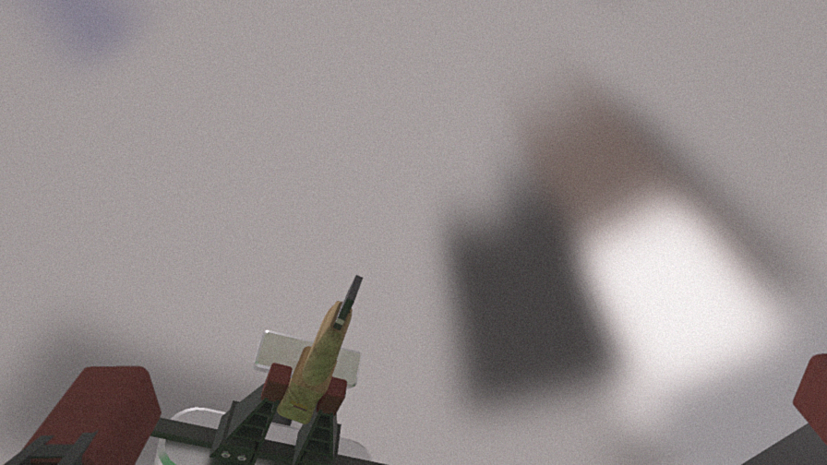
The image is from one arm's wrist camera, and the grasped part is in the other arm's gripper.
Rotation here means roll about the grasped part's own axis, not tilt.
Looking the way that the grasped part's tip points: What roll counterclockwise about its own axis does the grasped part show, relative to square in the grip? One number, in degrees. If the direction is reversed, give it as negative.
9.3
